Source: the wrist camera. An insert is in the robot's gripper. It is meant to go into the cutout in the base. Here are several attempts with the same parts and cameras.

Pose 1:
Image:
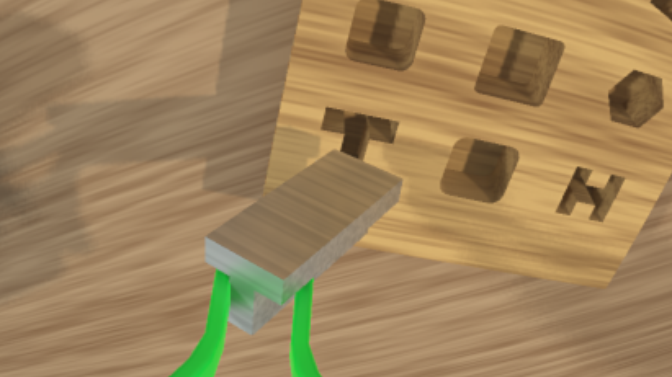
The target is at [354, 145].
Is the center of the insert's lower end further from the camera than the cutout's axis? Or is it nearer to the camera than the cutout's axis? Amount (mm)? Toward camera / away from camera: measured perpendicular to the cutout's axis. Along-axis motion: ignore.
further, 2 mm
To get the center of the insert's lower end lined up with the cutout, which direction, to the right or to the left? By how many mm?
left, 1 mm
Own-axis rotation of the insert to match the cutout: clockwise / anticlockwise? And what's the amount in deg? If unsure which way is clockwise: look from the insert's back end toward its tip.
clockwise, 6°
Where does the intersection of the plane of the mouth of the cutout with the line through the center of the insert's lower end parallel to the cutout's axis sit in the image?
[360, 152]
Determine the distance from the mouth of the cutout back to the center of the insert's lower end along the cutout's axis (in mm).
18 mm

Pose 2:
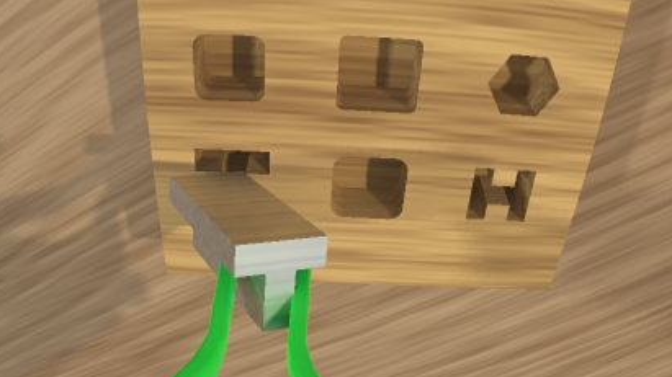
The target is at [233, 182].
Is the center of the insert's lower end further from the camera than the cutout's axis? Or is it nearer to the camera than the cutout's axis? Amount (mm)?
further, 2 mm
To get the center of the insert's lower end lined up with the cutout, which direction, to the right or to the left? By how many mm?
right, 4 mm
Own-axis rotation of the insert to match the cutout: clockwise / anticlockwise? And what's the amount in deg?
anticlockwise, 7°
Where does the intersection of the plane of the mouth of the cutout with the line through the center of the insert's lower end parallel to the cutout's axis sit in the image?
[212, 184]
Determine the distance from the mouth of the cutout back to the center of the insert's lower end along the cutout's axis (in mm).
10 mm

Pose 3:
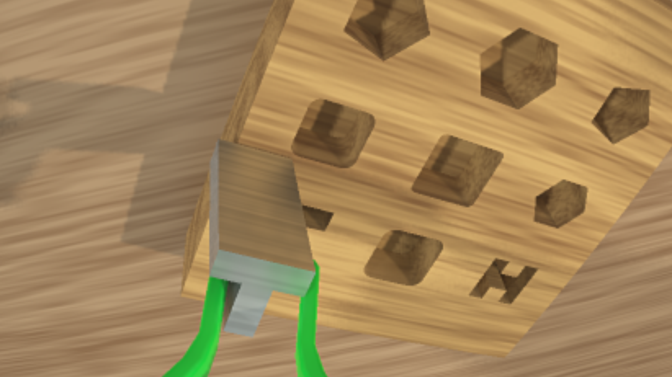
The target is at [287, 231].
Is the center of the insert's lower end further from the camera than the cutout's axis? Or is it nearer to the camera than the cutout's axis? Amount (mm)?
nearer, 17 mm
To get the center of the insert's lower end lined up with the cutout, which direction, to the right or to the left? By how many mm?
right, 10 mm
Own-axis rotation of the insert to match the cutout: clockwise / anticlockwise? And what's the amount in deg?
0°
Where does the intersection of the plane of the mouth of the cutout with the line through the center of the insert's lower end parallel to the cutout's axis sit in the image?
[243, 176]
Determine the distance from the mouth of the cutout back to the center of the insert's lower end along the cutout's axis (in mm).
2 mm

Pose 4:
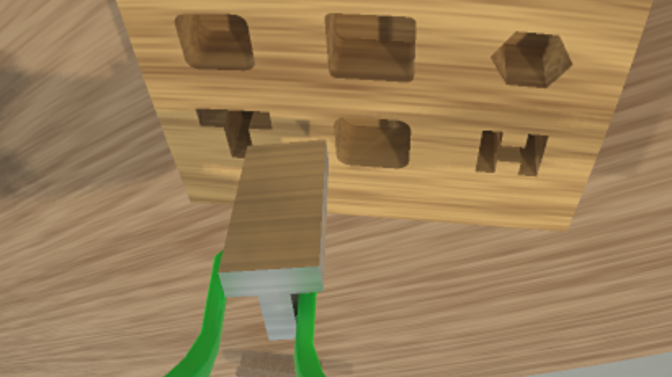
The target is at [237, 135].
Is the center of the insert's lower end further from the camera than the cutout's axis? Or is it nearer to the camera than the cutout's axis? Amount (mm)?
nearer, 5 mm
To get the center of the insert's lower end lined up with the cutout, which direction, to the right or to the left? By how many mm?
left, 14 mm
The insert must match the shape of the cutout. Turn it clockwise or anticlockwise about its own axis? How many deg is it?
clockwise, 4°
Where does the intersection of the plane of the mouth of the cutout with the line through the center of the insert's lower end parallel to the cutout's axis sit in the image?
[300, 137]
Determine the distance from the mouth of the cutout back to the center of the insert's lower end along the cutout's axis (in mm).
11 mm

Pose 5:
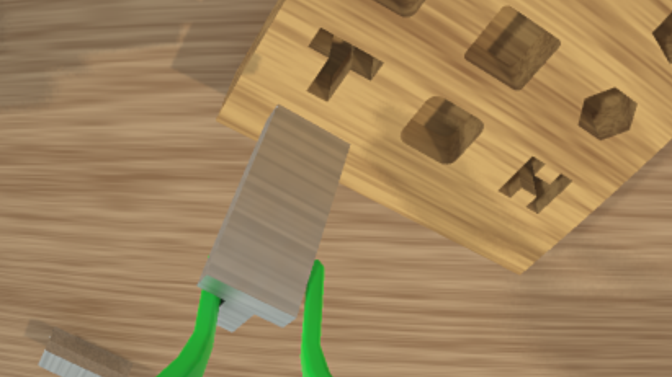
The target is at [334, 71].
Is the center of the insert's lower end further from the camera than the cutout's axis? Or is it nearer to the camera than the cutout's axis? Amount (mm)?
further, 3 mm
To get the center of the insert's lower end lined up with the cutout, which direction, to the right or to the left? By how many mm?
right, 5 mm
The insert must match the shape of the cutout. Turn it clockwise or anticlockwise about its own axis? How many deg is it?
anticlockwise, 1°
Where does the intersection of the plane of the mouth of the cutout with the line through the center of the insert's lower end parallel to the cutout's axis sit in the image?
[313, 77]
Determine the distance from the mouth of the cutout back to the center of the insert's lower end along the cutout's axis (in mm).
28 mm

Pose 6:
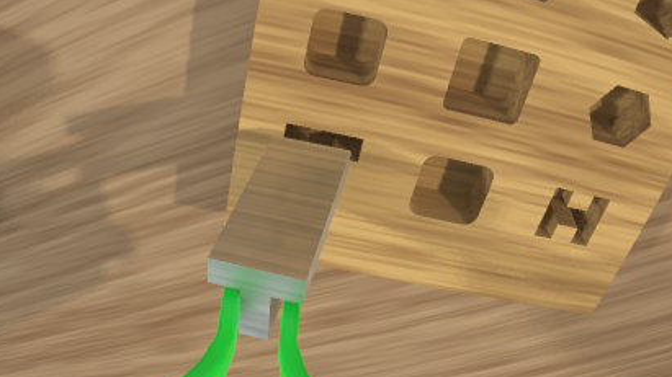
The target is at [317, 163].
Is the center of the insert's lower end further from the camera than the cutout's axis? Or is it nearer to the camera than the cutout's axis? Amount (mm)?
0 mm
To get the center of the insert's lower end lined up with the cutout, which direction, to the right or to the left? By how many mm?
right, 2 mm
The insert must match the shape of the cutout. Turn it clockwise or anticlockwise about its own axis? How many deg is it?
clockwise, 6°
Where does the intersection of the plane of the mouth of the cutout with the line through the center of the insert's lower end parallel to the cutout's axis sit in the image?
[310, 161]
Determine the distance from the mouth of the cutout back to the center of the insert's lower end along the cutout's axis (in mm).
6 mm

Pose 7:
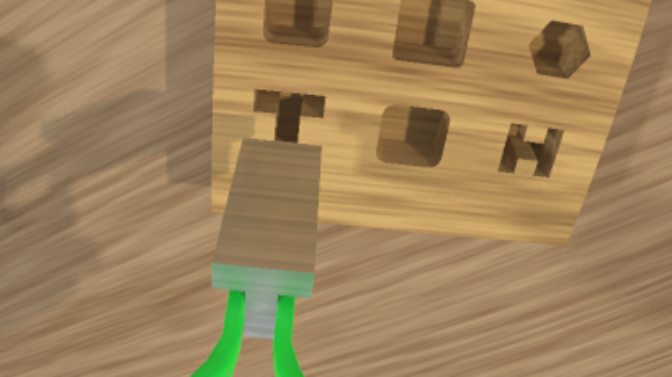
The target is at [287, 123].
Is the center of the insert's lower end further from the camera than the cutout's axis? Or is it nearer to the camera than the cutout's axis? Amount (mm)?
0 mm
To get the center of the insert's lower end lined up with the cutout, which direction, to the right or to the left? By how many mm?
0 mm
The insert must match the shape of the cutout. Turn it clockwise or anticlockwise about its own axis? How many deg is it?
0°
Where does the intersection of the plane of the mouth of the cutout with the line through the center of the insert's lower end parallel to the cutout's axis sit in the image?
[287, 123]
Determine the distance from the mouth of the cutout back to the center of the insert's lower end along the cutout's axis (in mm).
23 mm

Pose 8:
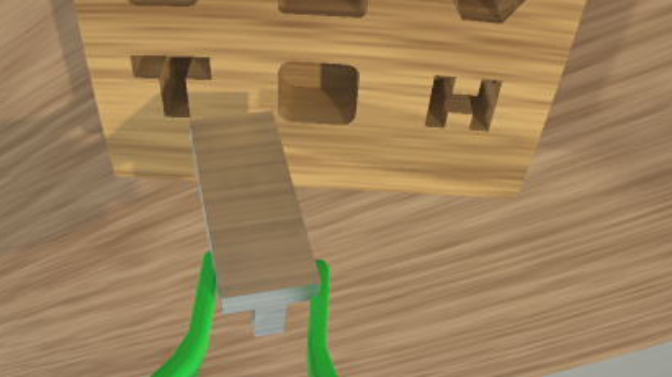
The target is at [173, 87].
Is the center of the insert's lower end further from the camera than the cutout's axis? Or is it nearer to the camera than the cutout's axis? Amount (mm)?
further, 2 mm
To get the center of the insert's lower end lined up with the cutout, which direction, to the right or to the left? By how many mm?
left, 15 mm
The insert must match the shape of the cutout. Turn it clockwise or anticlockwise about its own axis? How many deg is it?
anticlockwise, 3°
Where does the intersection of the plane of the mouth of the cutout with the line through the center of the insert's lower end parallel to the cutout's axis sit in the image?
[237, 110]
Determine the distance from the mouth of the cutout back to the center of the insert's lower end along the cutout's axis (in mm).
11 mm
